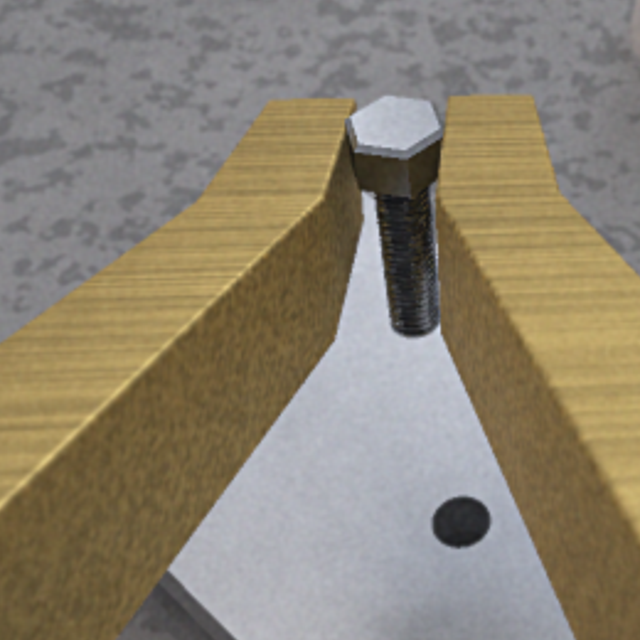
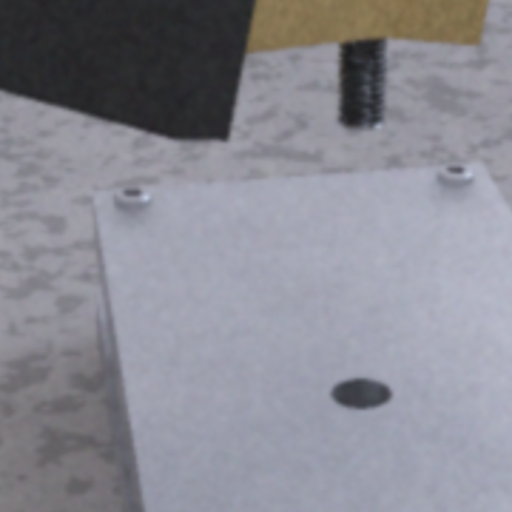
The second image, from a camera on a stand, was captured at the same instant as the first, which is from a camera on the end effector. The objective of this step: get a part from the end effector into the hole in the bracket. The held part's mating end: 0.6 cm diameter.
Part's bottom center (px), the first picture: (415, 320)
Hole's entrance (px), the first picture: (461, 521)
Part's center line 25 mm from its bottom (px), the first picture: (397, 149)
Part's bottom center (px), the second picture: (360, 123)
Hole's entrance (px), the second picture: (361, 393)
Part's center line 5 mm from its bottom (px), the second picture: (361, 83)
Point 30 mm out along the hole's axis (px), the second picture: (362, 163)
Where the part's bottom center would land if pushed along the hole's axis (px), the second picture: (359, 367)
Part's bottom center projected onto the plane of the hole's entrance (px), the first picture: (432, 487)

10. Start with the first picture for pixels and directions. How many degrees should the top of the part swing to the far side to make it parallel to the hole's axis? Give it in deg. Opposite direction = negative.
-3

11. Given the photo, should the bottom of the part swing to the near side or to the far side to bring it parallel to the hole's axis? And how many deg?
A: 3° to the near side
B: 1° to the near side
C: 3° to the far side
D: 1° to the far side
C

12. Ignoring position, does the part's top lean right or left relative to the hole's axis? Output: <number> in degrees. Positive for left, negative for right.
0

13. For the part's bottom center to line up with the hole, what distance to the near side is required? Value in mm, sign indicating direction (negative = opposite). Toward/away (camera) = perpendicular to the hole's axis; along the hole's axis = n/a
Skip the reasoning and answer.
5.6

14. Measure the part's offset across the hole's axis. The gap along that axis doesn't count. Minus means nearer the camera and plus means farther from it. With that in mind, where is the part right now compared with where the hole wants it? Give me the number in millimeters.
+5.6 mm

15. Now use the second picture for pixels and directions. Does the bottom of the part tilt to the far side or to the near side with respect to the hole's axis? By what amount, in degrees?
Near side, 2°
